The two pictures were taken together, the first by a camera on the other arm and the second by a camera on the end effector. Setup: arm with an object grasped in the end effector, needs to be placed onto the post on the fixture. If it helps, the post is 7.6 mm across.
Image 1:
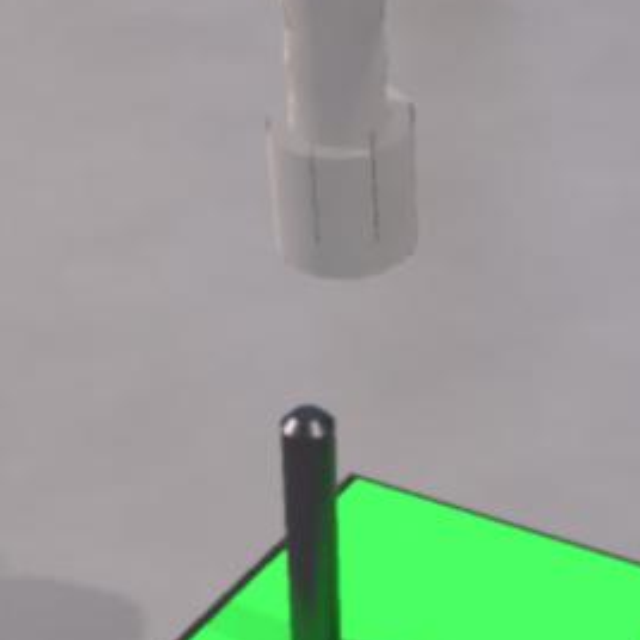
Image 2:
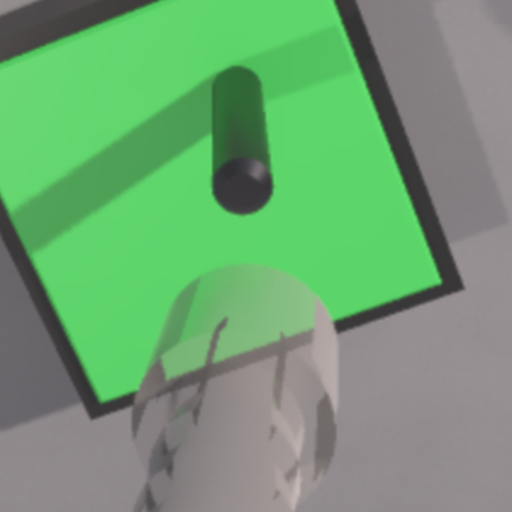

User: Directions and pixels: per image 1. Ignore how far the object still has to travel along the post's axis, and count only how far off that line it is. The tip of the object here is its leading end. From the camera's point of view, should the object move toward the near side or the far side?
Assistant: Toward the near side.

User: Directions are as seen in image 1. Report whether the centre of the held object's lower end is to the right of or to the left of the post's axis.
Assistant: Right

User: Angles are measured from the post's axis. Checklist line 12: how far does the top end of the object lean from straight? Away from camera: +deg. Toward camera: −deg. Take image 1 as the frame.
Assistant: -8.6°

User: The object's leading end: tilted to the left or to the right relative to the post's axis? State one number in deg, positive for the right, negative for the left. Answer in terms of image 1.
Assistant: 1.8
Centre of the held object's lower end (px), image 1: [347, 238]
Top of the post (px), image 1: [307, 413]
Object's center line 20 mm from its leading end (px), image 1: [339, 107]
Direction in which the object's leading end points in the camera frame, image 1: [0.08, 0.76, 0.65]
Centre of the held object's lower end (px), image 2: [248, 347]
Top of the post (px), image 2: [242, 191]
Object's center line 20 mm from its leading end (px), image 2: [231, 436]
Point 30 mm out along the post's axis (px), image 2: [249, 309]
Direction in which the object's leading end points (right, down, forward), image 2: [0.12, -0.18, 0.98]
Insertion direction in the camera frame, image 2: [0.01, -0.30, 0.96]
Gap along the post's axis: 24 mm
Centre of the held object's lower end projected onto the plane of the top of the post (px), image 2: [243, 249]
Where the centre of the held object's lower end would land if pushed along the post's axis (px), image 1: [351, 394]

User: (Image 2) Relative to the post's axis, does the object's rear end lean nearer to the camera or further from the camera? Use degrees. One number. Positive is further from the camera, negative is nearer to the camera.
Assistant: -6.9

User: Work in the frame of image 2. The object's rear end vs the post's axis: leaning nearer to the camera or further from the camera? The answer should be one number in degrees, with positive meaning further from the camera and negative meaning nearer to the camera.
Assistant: -6.9
